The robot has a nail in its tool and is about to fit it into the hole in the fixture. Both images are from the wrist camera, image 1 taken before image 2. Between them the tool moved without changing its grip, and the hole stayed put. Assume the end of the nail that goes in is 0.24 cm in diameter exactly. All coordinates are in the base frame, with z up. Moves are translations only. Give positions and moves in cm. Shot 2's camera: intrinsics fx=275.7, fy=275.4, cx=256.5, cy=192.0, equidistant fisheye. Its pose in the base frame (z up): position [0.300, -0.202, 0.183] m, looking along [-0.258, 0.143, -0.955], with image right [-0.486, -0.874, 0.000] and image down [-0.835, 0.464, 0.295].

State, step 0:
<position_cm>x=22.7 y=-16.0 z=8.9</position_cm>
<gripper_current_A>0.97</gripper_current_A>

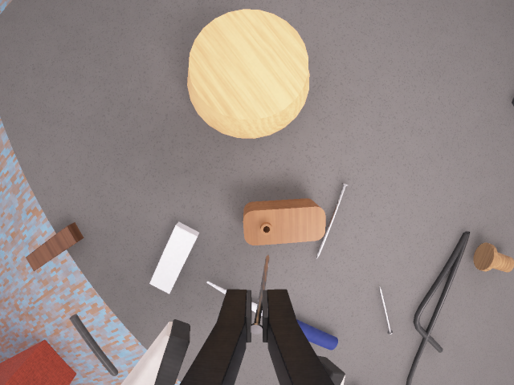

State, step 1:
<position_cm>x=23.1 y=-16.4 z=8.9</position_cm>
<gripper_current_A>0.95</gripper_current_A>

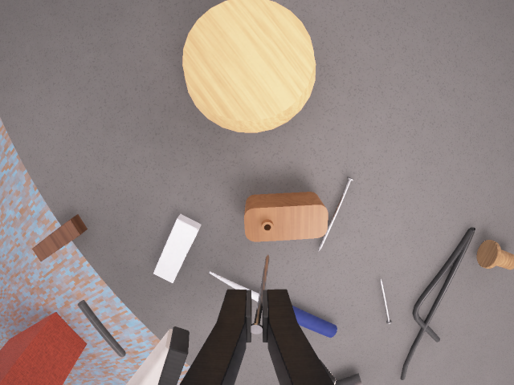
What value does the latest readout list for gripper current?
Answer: 0.95 A

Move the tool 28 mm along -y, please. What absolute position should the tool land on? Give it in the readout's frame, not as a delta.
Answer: x=23.1 y=-19.2 z=8.9

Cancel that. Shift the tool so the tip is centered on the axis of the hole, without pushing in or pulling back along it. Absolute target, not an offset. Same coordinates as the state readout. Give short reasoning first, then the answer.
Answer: Now at x=23.1 y=-16.4 z=8.9
Move by x=0.9 y=-0.5 z=0.0
x: 23.1 + 0.9 = 24.0
y: -16.4 - 0.5 = -16.9
z: 8.9 + 0.0 = 8.9
So: x=24.0 y=-16.9 z=8.9
